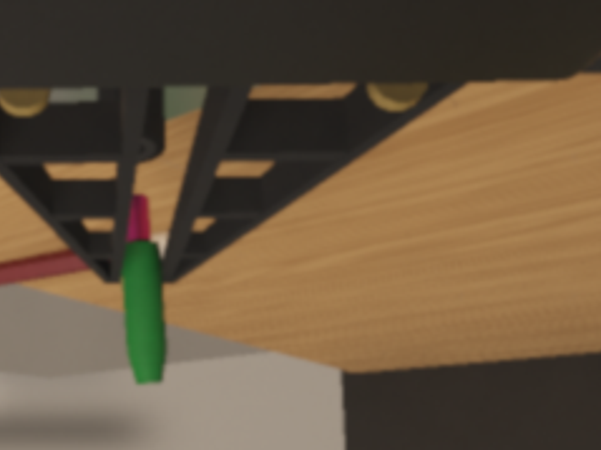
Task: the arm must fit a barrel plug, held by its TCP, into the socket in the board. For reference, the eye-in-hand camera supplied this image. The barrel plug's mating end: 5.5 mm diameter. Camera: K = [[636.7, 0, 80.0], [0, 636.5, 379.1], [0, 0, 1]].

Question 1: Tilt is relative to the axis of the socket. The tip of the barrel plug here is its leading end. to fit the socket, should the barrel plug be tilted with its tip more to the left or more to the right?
right

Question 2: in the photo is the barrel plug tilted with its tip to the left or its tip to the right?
left

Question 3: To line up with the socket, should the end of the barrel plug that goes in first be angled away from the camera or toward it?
away

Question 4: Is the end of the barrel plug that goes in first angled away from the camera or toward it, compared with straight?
toward

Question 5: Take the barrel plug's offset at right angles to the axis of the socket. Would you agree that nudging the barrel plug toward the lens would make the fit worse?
No

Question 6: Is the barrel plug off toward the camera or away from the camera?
away from the camera

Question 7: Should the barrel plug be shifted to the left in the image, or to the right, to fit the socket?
It should be shifted to the left.

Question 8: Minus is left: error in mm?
0.9 mm

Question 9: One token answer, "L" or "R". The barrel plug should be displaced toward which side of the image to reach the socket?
L
